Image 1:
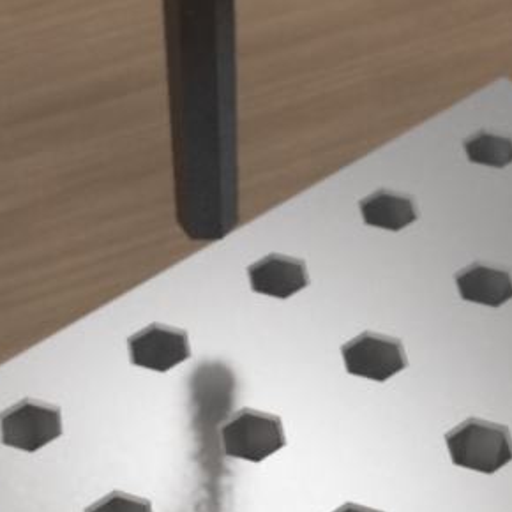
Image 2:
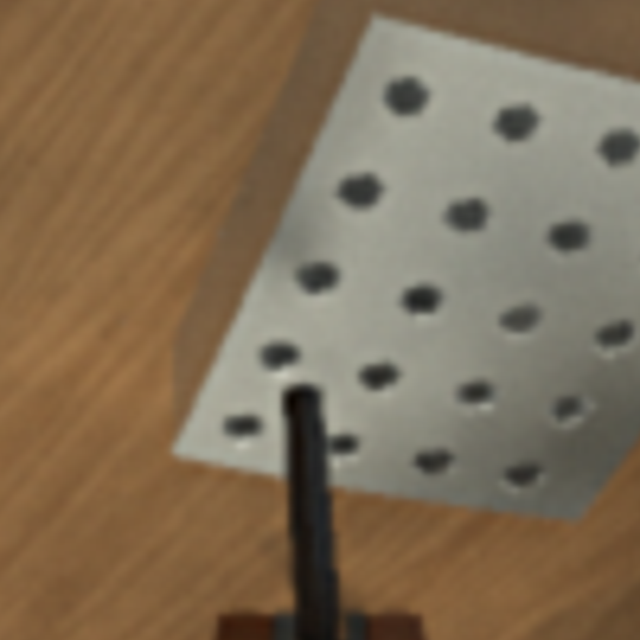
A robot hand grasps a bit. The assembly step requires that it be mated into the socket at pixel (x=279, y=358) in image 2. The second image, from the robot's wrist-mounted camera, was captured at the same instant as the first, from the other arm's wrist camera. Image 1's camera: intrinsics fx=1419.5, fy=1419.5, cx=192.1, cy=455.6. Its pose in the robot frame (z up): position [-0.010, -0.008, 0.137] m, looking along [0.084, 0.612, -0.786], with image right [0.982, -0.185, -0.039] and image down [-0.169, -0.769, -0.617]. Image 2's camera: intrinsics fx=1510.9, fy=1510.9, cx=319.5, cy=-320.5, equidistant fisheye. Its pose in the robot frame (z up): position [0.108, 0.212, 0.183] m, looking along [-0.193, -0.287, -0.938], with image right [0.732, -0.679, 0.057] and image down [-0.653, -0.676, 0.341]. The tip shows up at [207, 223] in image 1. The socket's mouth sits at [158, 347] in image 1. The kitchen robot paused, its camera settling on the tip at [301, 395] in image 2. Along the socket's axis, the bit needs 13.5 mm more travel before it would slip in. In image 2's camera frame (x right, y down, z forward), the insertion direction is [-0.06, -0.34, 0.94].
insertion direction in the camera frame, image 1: [0.04, 0.62, 0.79]
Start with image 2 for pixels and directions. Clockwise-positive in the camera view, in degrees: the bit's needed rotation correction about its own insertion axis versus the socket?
20°
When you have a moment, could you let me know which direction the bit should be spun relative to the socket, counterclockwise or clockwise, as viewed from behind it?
Clockwise
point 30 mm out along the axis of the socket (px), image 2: [288, 518]
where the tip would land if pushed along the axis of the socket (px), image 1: [211, 317]
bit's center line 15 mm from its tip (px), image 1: [202, 101]
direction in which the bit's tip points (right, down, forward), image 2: [-0.06, -0.34, 0.94]
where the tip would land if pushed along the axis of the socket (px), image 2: [297, 327]
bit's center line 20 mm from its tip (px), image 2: [309, 507]
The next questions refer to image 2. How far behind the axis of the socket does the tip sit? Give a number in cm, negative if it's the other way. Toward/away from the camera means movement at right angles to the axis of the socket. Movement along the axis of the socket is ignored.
-0.63
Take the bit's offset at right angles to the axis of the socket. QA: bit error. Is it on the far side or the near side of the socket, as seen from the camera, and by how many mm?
Near side, 6.3 mm
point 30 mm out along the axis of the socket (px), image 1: [139, 117]
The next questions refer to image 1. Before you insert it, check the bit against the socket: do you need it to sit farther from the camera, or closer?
Closer
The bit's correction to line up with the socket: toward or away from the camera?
Toward
